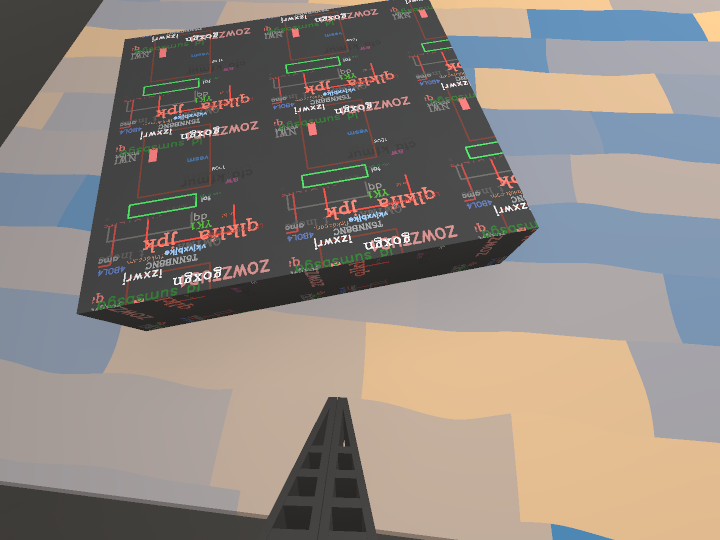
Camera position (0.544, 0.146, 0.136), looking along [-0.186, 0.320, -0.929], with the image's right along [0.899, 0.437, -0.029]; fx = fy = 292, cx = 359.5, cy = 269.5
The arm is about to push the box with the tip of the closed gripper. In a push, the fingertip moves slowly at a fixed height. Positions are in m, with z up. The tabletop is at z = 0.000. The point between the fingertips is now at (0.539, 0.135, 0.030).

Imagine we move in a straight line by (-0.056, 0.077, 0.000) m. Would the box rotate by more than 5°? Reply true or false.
false
